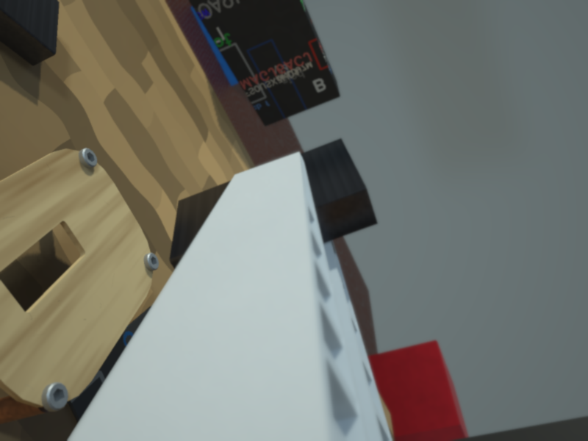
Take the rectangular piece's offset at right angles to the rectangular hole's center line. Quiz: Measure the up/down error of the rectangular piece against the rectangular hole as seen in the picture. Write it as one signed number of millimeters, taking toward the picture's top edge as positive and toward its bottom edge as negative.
-5.7 mm
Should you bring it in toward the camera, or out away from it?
In toward the camera
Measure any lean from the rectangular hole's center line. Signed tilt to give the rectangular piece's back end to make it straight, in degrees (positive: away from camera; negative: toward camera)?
-10°
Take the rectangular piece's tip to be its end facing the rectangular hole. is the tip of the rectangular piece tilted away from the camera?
no
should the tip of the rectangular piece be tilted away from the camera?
yes
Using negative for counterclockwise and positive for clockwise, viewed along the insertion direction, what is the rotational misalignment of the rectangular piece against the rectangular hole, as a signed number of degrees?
-12°
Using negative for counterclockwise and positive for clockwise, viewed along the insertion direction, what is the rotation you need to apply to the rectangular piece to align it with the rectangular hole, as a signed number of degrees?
+12°
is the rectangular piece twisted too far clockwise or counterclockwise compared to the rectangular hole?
counterclockwise
